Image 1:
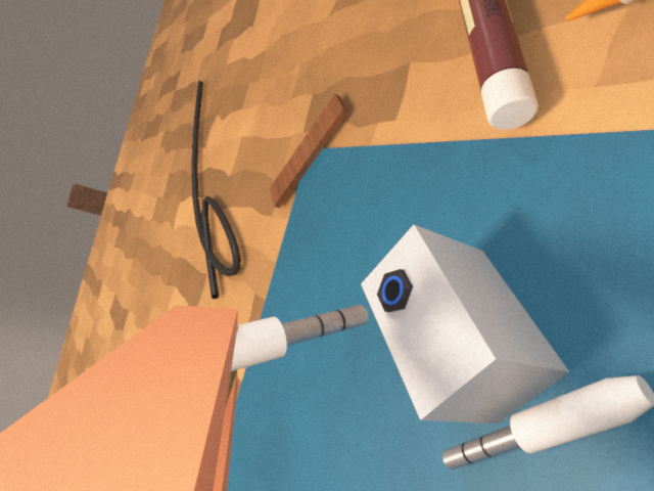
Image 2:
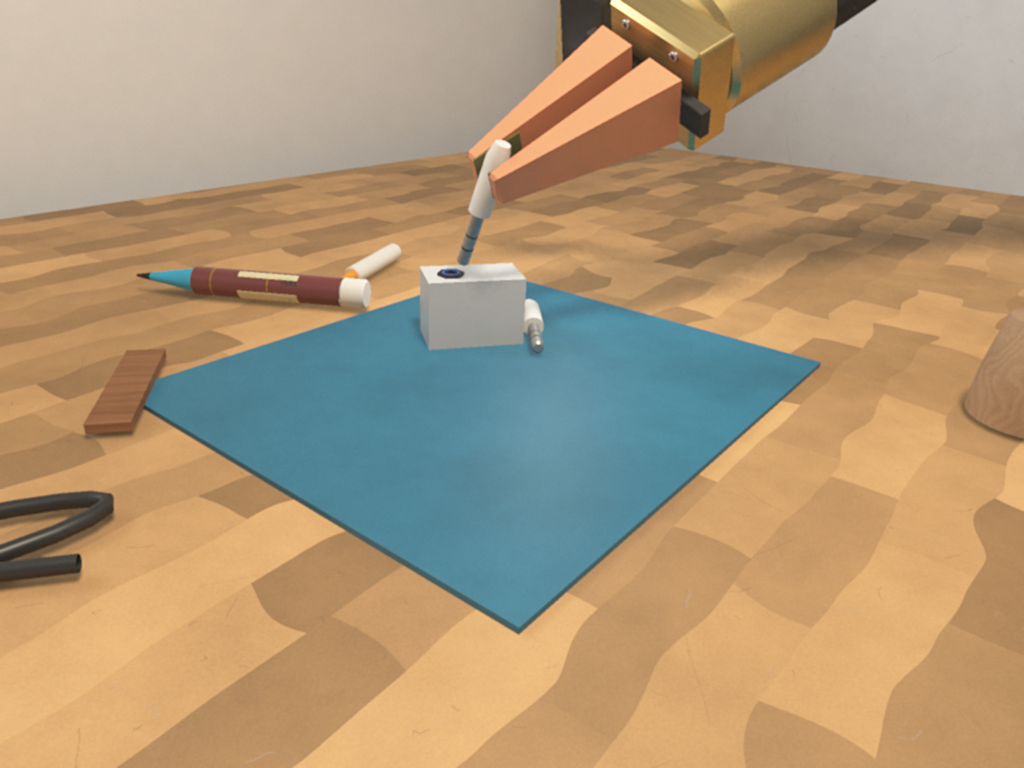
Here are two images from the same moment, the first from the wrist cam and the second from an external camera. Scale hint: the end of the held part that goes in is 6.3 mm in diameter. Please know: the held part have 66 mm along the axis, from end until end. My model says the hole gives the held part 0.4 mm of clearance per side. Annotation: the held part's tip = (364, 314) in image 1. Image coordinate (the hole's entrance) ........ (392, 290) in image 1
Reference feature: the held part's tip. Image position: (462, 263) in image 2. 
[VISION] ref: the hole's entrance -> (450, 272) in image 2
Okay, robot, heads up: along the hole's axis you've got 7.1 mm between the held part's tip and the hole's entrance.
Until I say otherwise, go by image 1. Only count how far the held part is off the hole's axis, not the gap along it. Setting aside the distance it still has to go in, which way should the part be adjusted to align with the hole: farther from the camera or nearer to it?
Nearer

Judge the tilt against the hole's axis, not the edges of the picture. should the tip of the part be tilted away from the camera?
yes

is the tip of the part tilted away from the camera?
no

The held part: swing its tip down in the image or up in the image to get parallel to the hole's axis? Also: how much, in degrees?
22 degrees down

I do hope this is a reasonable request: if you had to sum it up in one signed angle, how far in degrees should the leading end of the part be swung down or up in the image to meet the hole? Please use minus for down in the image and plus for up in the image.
-22°
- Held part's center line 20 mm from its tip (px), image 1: (308, 328)
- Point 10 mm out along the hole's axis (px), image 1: (368, 284)
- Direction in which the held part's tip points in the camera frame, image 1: [0.85, -0.14, 0.51]
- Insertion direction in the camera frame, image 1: [0.79, 0.24, 0.56]
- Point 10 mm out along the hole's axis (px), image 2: (450, 253)
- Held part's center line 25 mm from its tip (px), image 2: (476, 221)
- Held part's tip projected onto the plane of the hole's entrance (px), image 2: (462, 276)
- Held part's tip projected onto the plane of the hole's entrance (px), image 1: (380, 317)
